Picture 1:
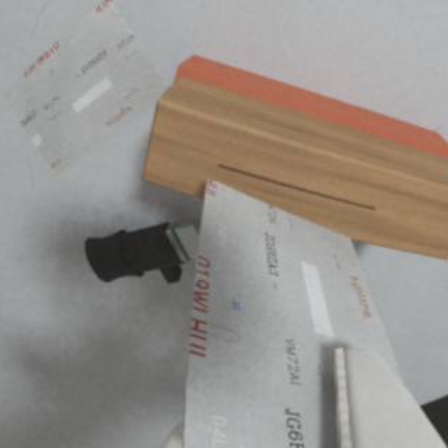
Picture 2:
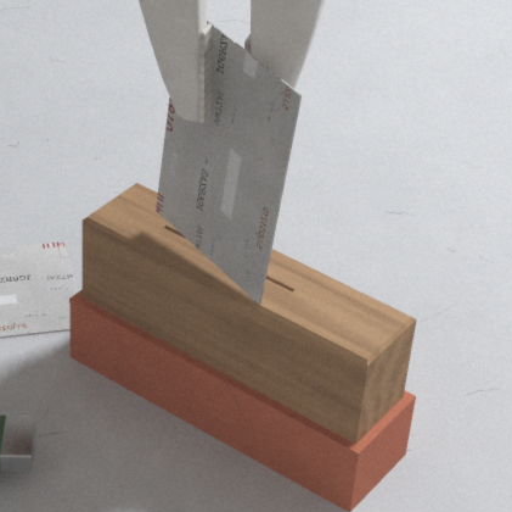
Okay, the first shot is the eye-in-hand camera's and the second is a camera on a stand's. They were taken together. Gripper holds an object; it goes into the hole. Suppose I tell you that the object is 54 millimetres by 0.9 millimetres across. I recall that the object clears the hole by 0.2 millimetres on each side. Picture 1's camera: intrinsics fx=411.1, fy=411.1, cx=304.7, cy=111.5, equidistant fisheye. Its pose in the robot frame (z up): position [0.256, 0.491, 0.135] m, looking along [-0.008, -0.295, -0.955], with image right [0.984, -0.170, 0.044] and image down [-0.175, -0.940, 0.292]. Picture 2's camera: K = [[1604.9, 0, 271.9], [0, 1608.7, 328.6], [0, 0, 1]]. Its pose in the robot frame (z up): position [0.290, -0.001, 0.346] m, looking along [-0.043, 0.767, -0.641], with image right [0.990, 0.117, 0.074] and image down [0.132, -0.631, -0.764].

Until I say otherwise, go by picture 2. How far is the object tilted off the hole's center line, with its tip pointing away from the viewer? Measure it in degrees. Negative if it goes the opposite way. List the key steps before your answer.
If it were straight, the object would be seen about 53° from end-on
It's seen about 47° from end-on
Its tail end leans 53 - 47 = 6° toward the viewer, so its tip points away from the viewer
Answer: +6

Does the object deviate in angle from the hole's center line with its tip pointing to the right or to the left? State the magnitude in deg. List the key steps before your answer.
Tip at [207, 256]
50 mm back along its center line: [225, 140]
If it were straight, that would be at [214, 129]
The difference has a component of 11.3 px to the right
At about 3.2 px/mm, that's 11.3 / 3.2 = 3.5 mm
Its tail end leans asin(3.5 / 50) = 4° that way, so its tip points to the left
Answer: 4° left

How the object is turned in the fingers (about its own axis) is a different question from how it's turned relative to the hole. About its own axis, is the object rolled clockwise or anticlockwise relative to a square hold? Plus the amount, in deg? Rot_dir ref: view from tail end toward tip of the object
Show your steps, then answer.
Across its tip, its midline runs from [159, 212] to [257, 302]
Square in the fingers, that would run from [135, 233] to [279, 279]
So it's rolled about 31° clockwise
Answer: 31° clockwise

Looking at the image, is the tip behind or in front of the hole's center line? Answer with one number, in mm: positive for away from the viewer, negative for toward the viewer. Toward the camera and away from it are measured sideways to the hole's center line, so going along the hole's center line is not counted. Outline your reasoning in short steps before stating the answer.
Picture 2: tip at [207, 256], hole at [227, 257]
Picture 1: tip at [282, 211], hole at [298, 189]
Let g be the gap along the axis, d the offset away from picture 2's camera, and s the offset to the right in picture 2
s ≈ -6.9 mm
In picture 2 it looks -0.1 mm out along the axis: 0.79 g + 0.61 d = -0.1
In picture 1 it looks 6.9 mm out along the axis: 0.47 g - 0.86 d - 0.2 s = 6.9
Solving: g = 3.4 mm, d = -4.6 mm
Answer: -4.6

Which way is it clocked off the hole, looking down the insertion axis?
Clockwise
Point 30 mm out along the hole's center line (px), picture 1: [302, 242]
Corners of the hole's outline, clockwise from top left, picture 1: [222, 165], [372, 207], [371, 210], [221, 168]
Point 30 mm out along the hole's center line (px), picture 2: [232, 184]
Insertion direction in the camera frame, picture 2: [-0.07, 0.76, 0.64]
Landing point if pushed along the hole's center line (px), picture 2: [206, 264]
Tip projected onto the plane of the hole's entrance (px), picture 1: [282, 206]

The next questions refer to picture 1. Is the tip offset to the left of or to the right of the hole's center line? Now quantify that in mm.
5.5 mm left

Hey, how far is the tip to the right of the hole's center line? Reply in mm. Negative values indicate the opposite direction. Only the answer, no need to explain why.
-5.5

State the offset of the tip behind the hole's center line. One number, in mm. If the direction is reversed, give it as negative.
+6.2
